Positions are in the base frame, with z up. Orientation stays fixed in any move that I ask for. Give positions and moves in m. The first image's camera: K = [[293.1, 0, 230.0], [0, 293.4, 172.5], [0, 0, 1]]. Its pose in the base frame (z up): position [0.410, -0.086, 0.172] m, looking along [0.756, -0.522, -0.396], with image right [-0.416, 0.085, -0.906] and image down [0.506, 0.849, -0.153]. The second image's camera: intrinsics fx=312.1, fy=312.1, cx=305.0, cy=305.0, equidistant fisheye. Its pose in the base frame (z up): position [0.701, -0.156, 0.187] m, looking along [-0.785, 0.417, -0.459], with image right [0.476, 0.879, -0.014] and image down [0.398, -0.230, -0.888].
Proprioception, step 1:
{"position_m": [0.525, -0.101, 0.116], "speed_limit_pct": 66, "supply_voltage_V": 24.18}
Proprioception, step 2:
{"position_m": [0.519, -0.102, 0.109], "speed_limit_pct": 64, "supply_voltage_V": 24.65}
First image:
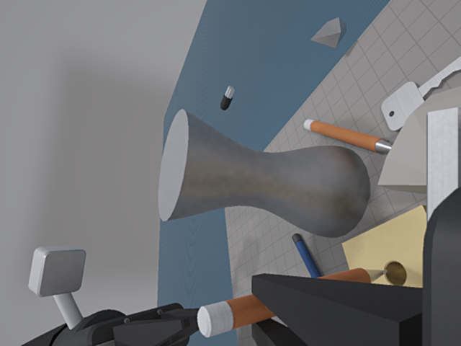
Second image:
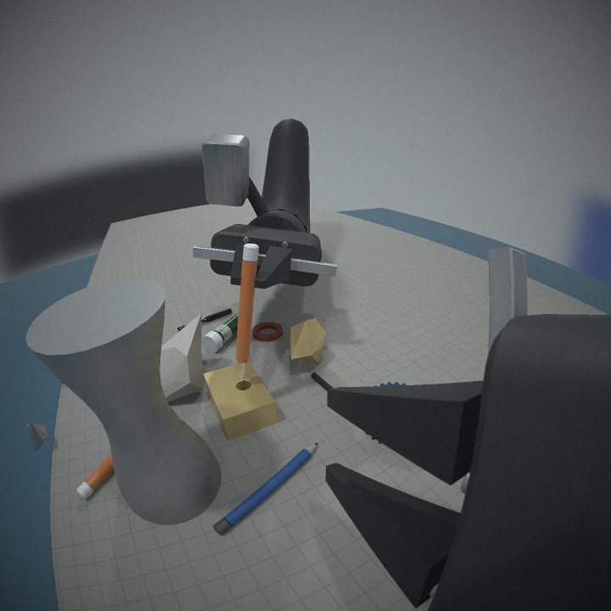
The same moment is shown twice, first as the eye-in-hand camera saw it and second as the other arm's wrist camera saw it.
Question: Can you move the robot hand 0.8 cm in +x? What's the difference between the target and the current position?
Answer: [0.008, 0.000, 0.000]
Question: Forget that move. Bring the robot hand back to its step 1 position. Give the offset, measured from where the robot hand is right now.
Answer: [0.006, 0.001, 0.007]
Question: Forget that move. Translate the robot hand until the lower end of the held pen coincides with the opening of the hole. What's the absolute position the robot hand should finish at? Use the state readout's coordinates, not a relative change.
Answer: [0.518, -0.101, 0.104]
